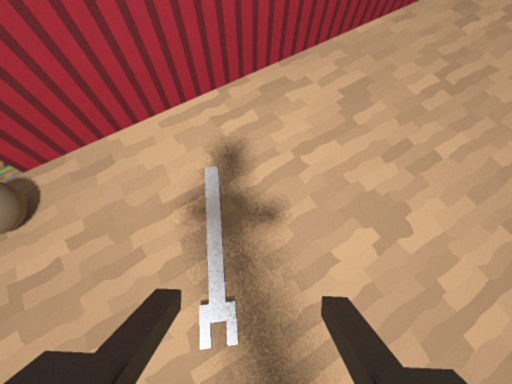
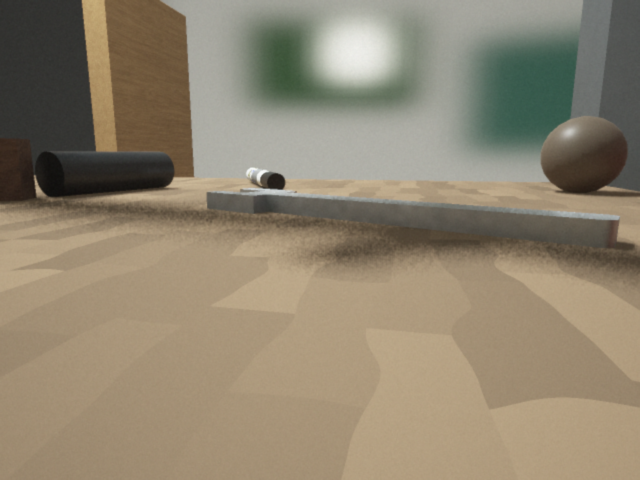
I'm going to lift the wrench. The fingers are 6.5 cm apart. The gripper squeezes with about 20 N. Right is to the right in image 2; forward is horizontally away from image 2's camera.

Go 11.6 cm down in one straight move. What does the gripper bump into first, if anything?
Nothing
